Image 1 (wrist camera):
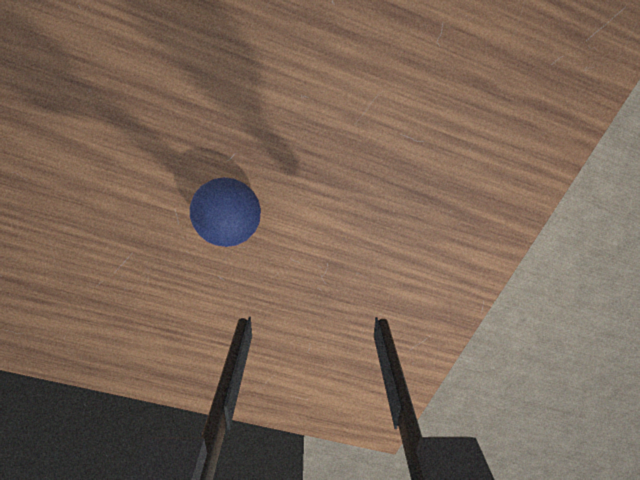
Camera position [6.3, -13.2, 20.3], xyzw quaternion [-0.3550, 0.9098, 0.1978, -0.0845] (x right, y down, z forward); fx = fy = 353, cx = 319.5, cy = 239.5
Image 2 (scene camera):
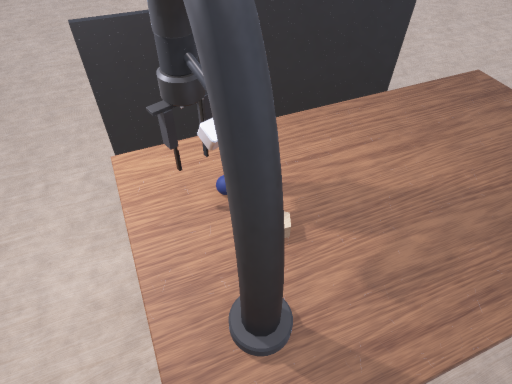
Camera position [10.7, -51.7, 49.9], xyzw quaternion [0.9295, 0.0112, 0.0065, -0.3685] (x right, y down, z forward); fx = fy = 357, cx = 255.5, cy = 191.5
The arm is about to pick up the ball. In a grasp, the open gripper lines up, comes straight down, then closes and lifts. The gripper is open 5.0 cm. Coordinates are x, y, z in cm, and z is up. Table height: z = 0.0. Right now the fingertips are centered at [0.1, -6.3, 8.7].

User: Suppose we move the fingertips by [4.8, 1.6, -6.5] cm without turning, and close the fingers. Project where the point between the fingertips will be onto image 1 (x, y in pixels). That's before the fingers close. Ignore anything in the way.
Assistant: [229, 220]

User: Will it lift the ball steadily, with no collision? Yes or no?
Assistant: Yes
